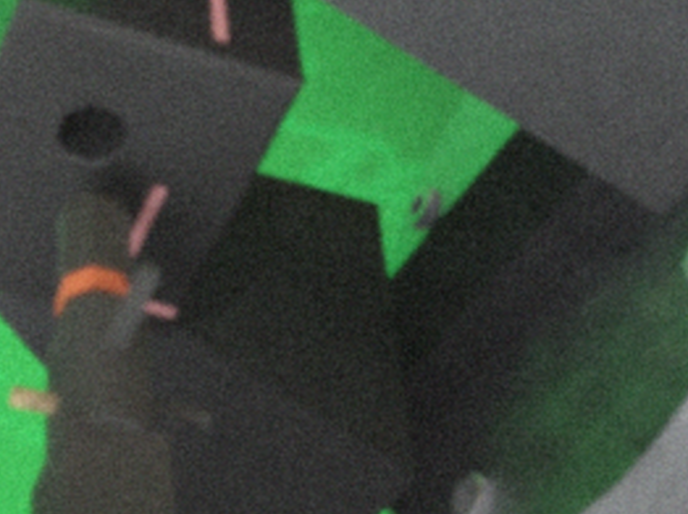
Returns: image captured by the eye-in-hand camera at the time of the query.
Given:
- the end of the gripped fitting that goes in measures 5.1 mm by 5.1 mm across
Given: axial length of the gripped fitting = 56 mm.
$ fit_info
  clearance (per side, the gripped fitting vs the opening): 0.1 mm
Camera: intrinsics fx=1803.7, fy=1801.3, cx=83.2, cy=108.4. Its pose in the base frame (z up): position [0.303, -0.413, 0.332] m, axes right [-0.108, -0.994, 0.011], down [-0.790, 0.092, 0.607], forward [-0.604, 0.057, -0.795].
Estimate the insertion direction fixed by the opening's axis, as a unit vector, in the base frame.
[-0.01, -0.02, -1.00]

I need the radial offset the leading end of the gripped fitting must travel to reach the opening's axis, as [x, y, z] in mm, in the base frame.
[1.3, 0.0, 0.0]

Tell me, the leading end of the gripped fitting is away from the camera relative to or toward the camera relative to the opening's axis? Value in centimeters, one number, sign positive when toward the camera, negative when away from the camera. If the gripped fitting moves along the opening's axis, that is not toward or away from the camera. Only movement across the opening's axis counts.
-0.1

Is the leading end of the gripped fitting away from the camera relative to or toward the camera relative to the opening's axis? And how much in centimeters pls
away, 0.1 cm

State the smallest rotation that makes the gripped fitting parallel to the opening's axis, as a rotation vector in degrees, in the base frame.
[-1, 0, 0]

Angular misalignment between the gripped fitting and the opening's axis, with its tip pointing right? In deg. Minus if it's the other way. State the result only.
-1

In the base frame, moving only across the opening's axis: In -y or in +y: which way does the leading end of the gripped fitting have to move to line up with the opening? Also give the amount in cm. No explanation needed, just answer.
0.0 cm

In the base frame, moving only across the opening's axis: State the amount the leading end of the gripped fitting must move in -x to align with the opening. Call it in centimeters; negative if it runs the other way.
-0.1
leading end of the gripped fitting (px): (93, 218)
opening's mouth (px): (92, 135)
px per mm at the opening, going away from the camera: 10.0
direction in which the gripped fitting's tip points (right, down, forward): [-0.01, -0.60, 0.80]
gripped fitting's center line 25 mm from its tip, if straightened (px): (91, 468)
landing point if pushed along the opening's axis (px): (94, 148)
